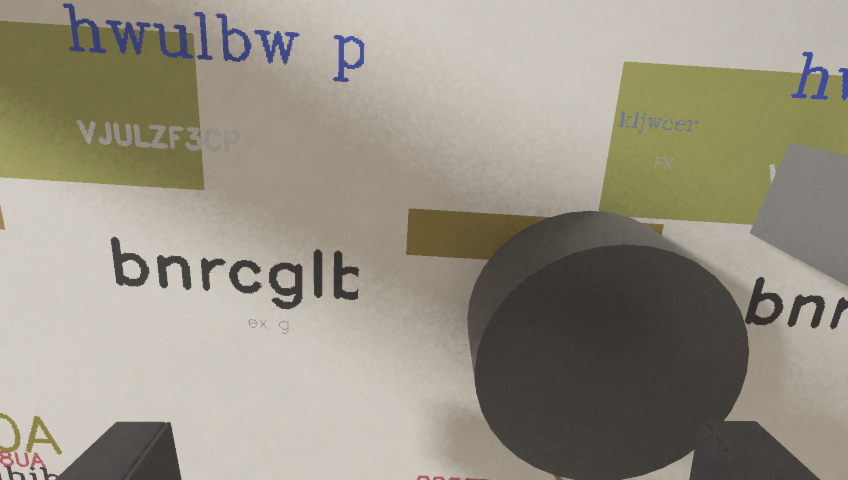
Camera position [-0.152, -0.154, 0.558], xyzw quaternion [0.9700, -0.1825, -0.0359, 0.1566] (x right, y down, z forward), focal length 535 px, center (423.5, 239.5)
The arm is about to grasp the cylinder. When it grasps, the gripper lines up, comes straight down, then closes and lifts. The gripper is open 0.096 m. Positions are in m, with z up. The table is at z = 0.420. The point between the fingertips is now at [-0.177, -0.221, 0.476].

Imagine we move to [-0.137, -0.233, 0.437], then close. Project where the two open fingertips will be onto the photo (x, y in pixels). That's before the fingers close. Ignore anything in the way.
[406, 345] and [788, 344]

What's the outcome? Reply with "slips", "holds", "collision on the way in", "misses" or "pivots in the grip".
holds
